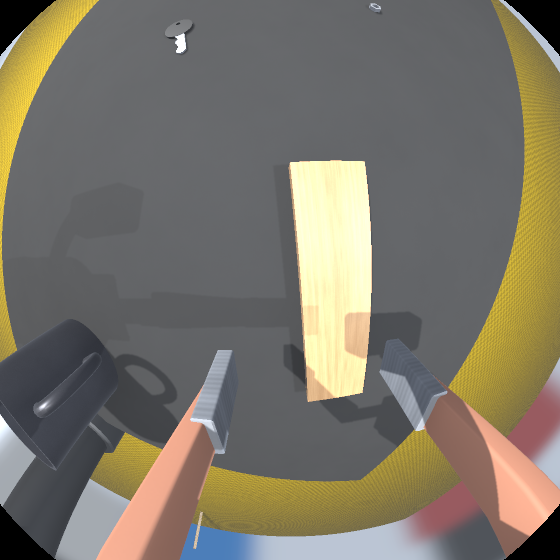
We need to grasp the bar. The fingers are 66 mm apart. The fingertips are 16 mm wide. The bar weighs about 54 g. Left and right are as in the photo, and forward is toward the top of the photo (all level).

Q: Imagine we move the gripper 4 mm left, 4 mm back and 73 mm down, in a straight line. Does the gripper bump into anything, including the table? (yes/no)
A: yes

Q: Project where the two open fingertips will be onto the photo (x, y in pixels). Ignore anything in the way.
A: (246, 311) and (335, 307)

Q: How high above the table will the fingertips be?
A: -17 mm
